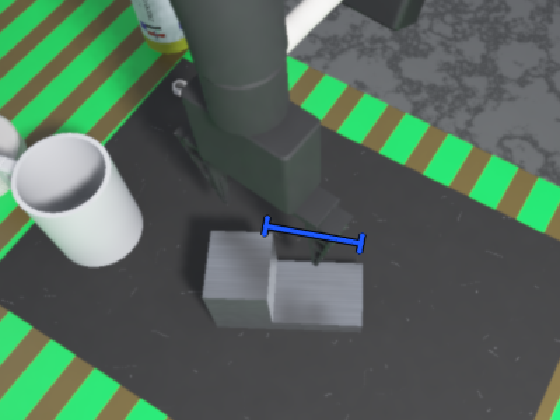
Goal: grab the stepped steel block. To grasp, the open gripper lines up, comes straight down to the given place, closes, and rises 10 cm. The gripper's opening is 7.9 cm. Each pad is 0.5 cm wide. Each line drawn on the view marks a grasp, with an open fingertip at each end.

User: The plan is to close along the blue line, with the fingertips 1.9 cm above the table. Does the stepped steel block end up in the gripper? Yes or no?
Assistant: No
